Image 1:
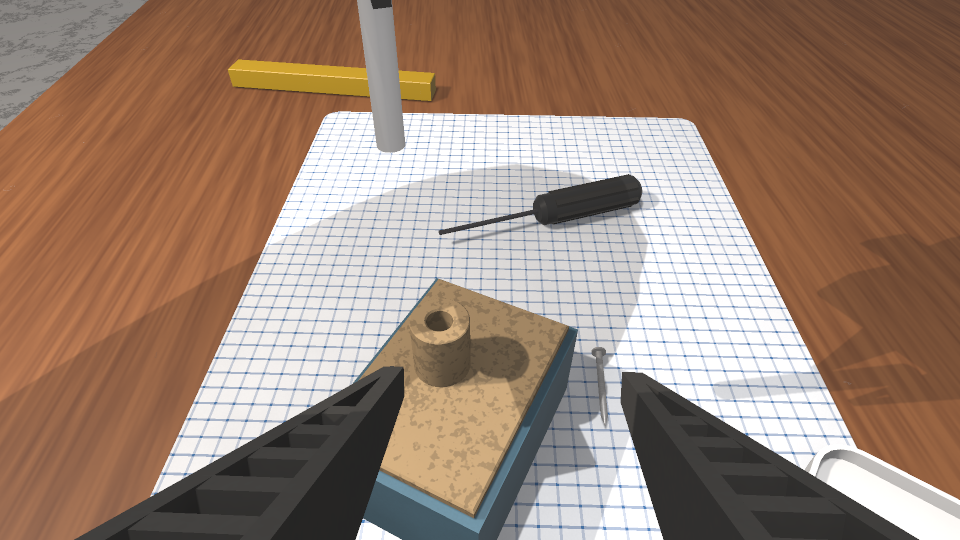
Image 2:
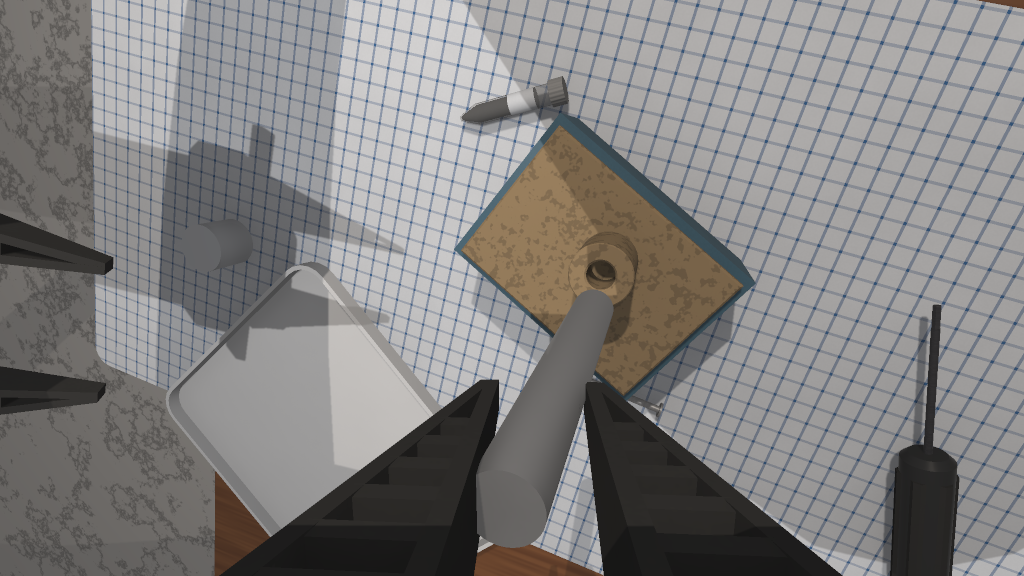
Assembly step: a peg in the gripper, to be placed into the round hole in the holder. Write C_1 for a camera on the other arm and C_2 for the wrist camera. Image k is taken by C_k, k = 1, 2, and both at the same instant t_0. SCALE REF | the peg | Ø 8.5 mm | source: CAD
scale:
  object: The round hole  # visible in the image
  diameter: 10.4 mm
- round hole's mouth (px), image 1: (439, 319)
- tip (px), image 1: (391, 145)
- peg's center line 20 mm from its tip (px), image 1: (383, 80)
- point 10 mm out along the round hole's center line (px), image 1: (438, 301)
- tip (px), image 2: (593, 308)
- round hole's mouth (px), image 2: (600, 275)
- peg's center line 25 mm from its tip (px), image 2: (574, 350)
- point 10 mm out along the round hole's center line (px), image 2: (597, 282)
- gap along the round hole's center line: 73.8 mm
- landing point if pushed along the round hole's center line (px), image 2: (620, 247)
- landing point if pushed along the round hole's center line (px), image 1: (410, 311)
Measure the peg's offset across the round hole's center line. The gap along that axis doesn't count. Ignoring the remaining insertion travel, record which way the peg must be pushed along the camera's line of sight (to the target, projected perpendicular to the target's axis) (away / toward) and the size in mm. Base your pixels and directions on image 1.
Toward, 5.5 mm
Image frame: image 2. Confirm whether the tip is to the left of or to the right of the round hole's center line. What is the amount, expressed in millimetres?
6.5 mm right
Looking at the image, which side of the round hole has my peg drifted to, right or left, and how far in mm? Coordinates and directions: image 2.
Right, 6.5 mm
